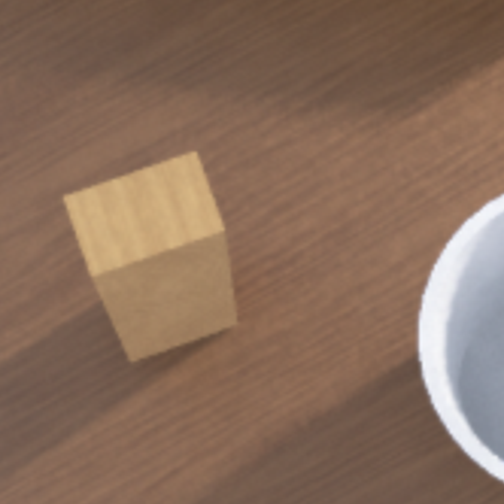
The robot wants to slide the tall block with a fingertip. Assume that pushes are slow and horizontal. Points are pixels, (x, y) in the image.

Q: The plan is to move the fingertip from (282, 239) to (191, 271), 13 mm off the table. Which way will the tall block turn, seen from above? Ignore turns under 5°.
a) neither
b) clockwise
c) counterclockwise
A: c
